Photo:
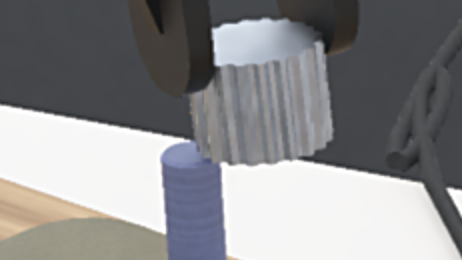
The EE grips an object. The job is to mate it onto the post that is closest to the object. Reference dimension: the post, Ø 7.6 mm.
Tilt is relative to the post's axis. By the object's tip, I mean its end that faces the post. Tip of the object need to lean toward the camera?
No
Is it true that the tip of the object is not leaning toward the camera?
No
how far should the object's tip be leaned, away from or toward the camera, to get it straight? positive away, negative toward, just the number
+4°
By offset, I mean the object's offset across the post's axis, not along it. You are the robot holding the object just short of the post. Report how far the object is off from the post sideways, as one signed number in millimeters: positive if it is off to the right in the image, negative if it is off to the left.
+9.4 mm
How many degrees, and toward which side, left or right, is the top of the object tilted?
3 degrees, left
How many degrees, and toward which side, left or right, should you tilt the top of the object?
3 degrees, right
